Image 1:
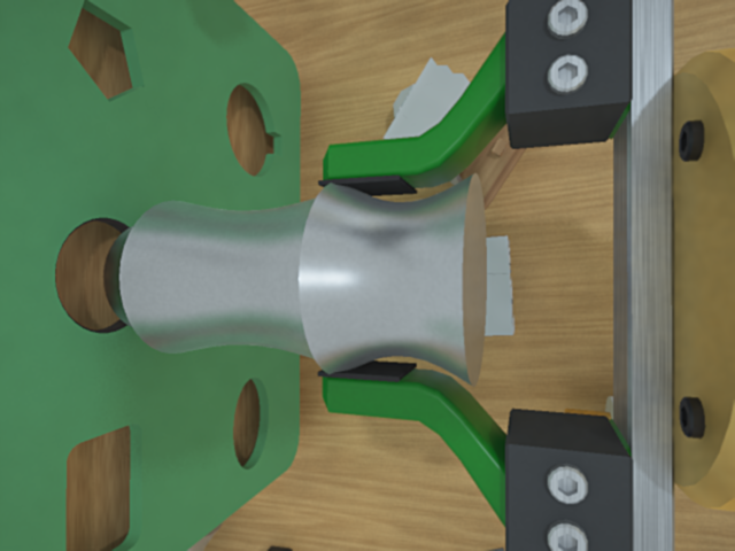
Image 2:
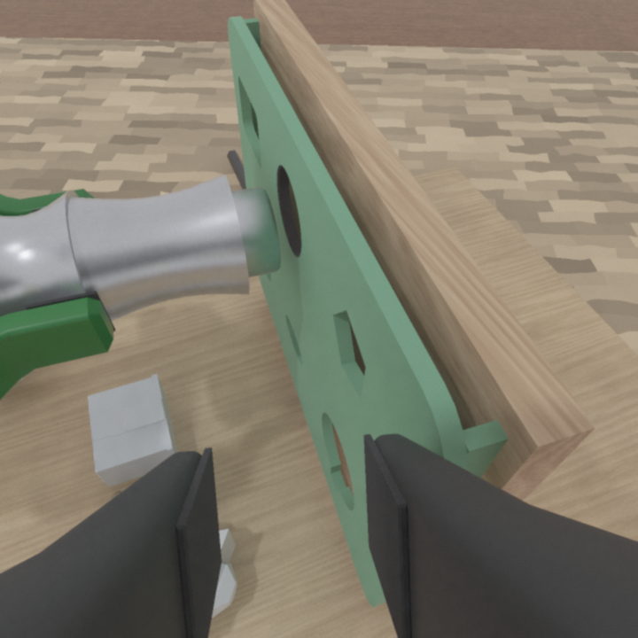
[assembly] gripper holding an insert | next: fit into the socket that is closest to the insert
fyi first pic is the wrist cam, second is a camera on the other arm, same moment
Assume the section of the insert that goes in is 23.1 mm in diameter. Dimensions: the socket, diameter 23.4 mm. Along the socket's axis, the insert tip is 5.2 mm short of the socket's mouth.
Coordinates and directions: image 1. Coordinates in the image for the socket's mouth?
(108, 275)

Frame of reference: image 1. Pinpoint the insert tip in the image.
(145, 276)

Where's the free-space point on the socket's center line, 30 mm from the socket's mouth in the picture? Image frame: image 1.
(230, 275)

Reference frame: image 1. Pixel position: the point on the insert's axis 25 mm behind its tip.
(244, 277)

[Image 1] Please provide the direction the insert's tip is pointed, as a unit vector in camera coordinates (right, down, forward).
[-0.94, -0.01, 0.33]

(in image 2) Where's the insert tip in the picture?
(270, 229)

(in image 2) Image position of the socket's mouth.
(288, 212)

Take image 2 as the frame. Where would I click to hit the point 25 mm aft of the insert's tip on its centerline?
(177, 246)

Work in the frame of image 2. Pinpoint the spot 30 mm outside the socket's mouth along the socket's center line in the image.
(174, 234)

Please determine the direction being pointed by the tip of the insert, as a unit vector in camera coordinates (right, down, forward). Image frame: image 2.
[0.95, -0.21, 0.21]

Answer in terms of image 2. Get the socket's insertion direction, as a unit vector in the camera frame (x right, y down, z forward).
[0.95, -0.23, 0.20]

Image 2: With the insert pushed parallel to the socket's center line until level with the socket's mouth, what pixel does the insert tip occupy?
(288, 226)

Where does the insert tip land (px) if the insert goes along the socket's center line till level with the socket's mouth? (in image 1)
(126, 276)

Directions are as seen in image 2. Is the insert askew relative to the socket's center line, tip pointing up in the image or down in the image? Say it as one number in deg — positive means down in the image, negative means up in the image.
1

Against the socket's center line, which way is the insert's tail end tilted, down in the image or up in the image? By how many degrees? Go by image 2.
1° up

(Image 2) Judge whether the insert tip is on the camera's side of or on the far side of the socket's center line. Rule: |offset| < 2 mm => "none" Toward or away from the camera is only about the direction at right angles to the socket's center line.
Far side

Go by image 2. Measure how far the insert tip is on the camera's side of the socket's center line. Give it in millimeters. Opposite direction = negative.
-3.4

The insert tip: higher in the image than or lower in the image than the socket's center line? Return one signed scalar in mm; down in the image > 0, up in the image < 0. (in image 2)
3.6
